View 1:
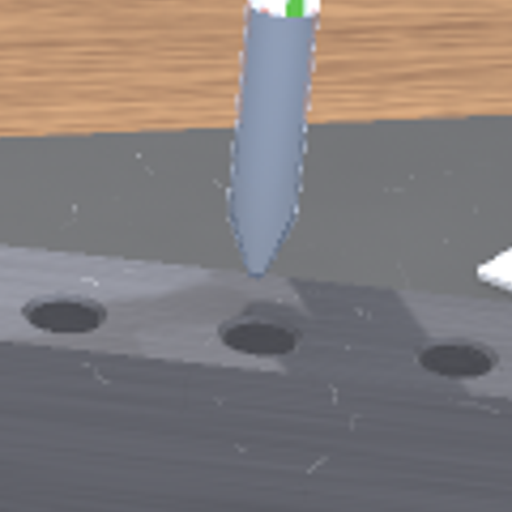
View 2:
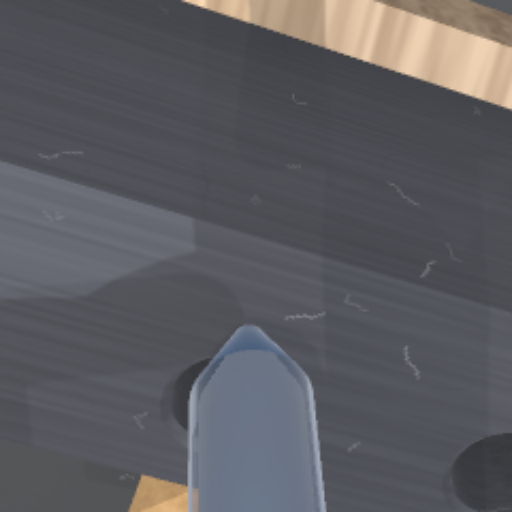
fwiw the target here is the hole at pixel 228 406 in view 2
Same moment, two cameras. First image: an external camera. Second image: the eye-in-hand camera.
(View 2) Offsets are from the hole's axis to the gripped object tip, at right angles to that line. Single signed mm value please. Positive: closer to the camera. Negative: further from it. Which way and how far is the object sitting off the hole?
14

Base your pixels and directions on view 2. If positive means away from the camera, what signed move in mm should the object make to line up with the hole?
+14 mm

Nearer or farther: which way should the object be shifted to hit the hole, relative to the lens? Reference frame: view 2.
Farther

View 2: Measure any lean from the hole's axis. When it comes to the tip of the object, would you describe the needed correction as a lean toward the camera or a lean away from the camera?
Toward

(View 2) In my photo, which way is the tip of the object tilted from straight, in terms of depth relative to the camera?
Away from the camera

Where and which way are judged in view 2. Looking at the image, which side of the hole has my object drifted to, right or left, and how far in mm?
Right, 2 mm

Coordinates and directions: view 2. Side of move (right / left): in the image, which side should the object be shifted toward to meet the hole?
Left

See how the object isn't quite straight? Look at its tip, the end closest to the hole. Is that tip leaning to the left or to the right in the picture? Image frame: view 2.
Left

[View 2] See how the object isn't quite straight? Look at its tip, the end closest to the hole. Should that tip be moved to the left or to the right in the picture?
Right

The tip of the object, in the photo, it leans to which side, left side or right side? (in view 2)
left
